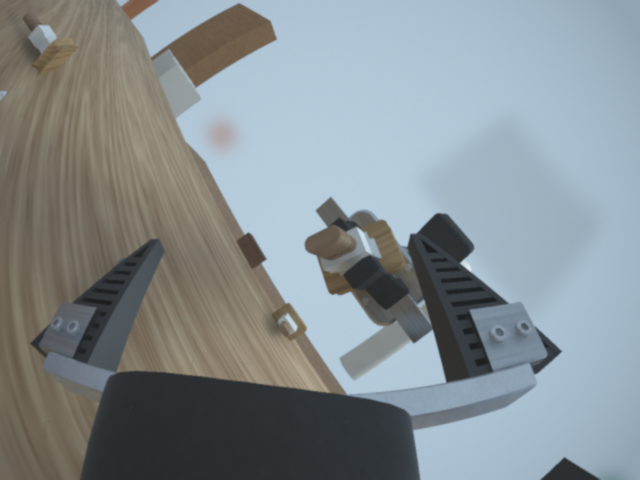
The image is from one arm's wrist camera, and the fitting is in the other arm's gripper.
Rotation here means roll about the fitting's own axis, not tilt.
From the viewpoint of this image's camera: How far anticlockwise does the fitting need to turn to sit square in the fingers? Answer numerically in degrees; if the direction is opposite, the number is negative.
16
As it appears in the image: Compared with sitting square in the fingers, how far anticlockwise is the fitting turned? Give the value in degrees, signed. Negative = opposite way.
-16
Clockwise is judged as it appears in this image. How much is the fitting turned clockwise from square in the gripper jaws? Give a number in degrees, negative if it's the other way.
16
